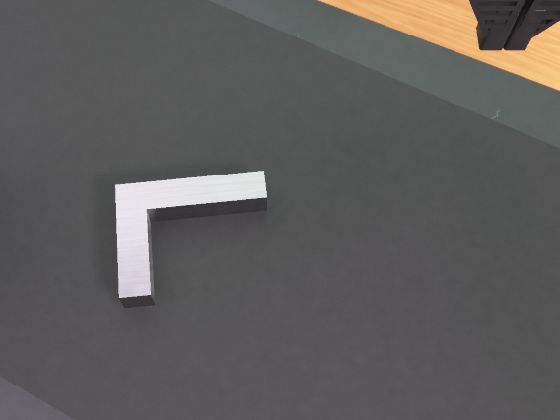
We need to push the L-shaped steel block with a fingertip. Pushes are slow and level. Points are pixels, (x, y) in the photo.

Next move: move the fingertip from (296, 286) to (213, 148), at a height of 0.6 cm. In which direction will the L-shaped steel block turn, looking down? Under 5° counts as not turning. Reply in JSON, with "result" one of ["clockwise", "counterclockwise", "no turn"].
{"result": "counterclockwise"}
